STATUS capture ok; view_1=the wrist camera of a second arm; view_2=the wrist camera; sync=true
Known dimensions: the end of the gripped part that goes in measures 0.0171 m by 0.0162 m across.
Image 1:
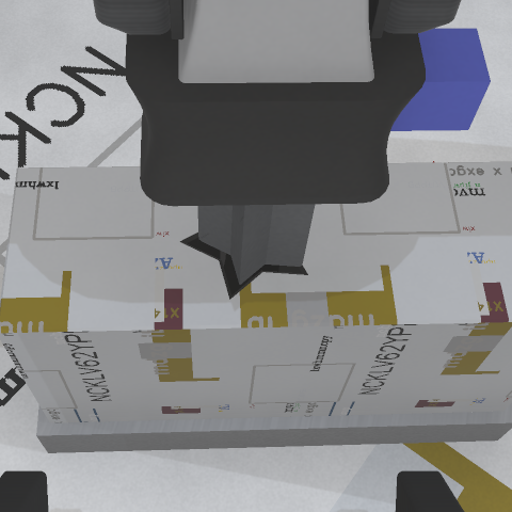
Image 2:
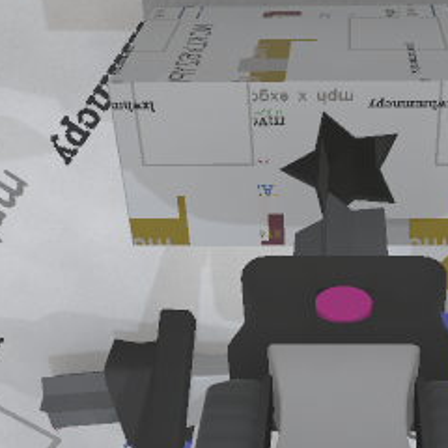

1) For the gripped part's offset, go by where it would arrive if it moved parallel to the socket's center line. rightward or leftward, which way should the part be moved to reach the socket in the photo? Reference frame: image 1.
leftward
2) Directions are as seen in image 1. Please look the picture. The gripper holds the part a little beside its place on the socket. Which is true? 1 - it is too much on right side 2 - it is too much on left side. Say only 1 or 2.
1
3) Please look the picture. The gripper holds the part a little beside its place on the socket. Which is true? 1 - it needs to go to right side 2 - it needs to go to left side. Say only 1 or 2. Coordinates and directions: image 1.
2
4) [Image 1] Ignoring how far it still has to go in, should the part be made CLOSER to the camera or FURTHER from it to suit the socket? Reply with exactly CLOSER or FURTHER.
FURTHER
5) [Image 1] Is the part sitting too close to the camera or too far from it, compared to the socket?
Too close
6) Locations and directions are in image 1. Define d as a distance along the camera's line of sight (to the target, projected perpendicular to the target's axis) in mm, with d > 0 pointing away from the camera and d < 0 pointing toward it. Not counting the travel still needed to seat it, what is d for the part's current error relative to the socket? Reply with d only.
-7.0
